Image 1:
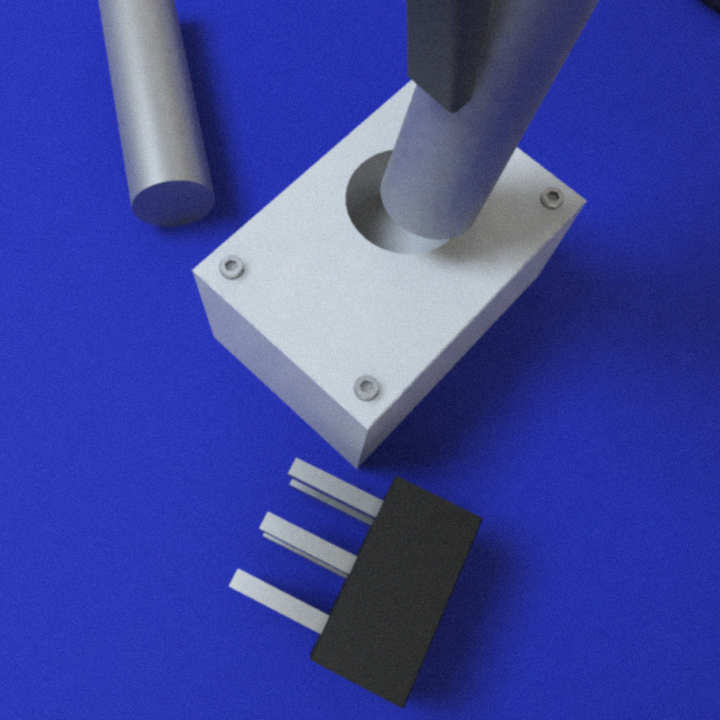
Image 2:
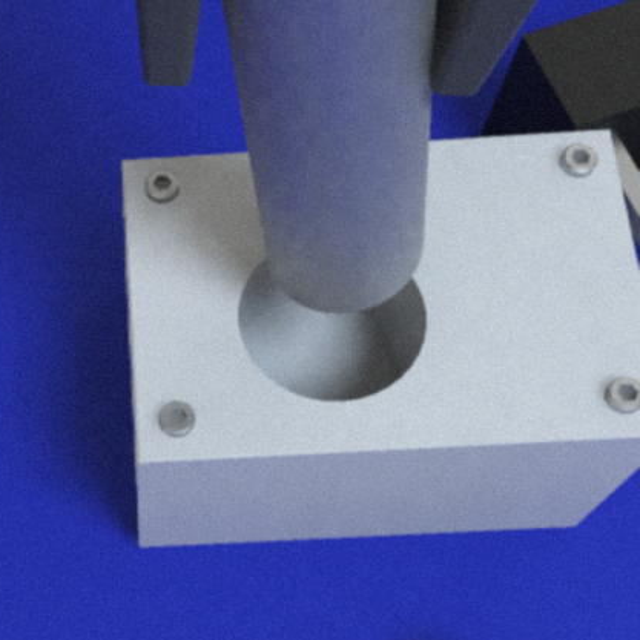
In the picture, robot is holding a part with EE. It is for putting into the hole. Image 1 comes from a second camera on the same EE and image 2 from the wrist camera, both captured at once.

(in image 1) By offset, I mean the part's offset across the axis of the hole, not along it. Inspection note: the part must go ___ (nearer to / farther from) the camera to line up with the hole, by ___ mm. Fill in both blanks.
Farther from, 3.5 mm

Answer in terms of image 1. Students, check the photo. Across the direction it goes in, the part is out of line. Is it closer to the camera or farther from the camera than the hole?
Closer

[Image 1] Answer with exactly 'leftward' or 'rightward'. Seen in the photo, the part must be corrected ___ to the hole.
leftward

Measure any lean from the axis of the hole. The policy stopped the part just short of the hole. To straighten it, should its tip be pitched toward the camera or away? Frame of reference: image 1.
Its tip should be pitched away from the camera.

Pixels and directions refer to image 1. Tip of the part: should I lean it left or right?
Right.

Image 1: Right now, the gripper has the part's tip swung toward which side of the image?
Left

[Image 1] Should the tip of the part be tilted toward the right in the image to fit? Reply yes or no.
yes
